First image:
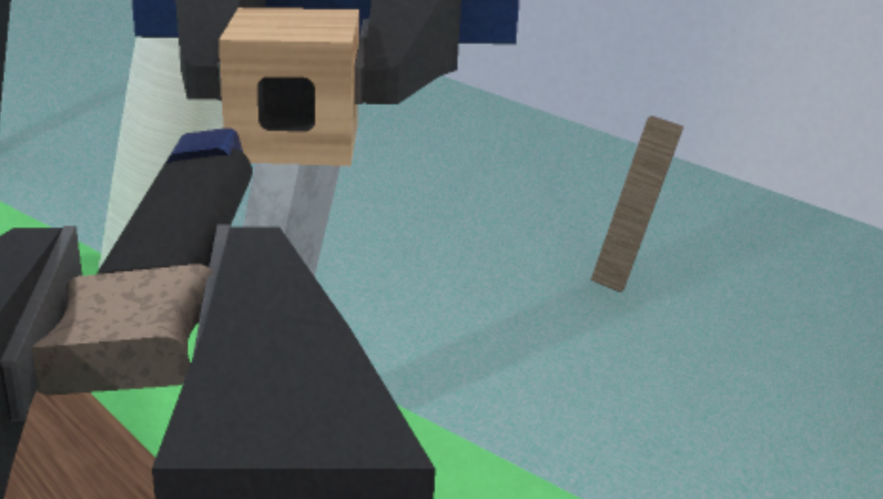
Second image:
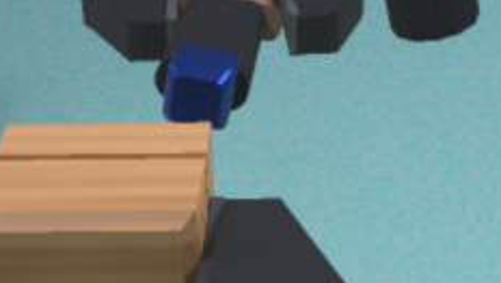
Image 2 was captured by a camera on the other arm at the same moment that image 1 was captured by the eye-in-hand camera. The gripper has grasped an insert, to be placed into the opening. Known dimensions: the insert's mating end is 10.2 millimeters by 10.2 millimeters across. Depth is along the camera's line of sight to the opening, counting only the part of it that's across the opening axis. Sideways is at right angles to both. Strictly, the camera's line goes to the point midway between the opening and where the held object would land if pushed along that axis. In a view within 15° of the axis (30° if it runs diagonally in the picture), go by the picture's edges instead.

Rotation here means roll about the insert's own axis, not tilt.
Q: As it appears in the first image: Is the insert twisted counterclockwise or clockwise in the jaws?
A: Counterclockwise
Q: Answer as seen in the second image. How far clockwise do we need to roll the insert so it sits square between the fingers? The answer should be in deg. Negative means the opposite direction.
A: -11.0
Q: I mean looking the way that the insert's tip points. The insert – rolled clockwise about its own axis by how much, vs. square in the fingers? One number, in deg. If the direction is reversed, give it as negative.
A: -11.0
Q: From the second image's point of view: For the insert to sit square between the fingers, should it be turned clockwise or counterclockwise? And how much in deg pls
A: 11.0 degrees counterclockwise
